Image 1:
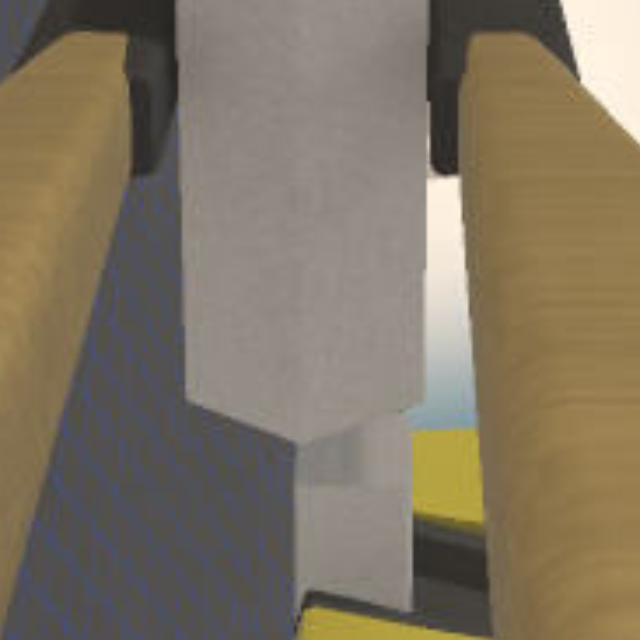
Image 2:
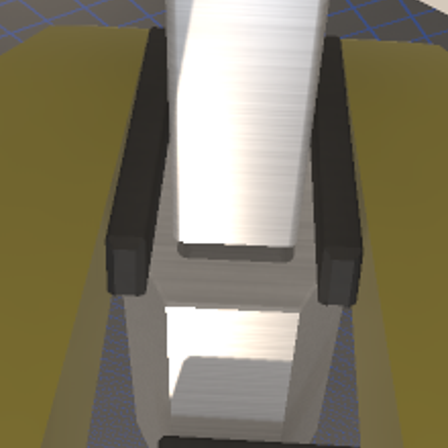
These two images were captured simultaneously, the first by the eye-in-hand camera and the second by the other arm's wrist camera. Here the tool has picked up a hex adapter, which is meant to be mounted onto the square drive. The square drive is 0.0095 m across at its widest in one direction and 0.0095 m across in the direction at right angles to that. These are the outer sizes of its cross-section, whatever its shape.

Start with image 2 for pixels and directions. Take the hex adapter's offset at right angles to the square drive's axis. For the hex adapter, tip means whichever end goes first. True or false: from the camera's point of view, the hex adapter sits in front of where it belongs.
False
